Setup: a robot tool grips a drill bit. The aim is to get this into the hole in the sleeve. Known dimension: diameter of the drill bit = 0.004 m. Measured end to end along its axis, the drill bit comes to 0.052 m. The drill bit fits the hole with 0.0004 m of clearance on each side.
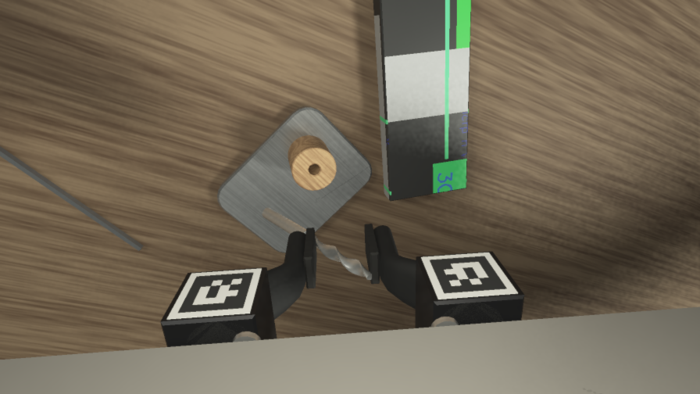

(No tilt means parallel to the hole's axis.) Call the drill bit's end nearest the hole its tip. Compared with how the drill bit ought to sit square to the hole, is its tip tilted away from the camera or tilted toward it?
Toward it
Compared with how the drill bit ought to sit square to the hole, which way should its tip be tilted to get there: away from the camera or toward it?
Away from the camera
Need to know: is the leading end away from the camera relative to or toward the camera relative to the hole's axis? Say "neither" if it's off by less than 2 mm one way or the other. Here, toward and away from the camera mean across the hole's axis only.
Away
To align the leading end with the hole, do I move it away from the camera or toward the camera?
Toward
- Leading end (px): (266, 212)
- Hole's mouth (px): (314, 169)
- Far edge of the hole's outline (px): (315, 175)
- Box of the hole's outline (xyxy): [308, 164, 320, 175]
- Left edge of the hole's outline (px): (308, 171)
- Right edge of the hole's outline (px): (320, 168)
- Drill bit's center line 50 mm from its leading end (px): (367, 273)
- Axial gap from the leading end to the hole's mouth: 23.1 mm
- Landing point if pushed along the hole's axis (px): (264, 188)
